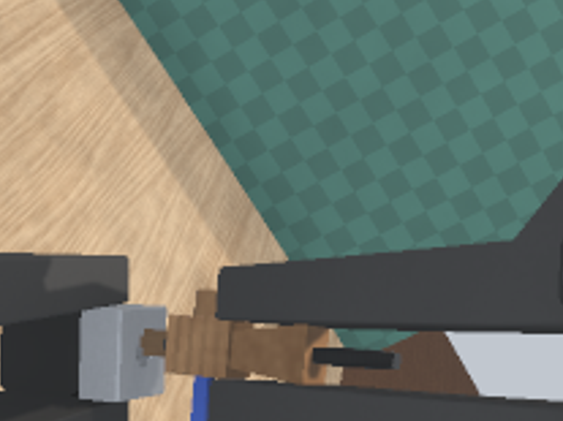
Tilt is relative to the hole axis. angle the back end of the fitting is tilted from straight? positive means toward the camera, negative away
-6°
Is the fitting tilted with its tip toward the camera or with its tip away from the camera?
It's tilted 6° with its tip toward the camera.
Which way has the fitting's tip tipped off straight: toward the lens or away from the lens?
Toward the lens, by 6°.
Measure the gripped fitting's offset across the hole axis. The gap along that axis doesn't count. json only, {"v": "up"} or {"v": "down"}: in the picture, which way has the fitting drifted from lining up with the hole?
{"v": "up"}
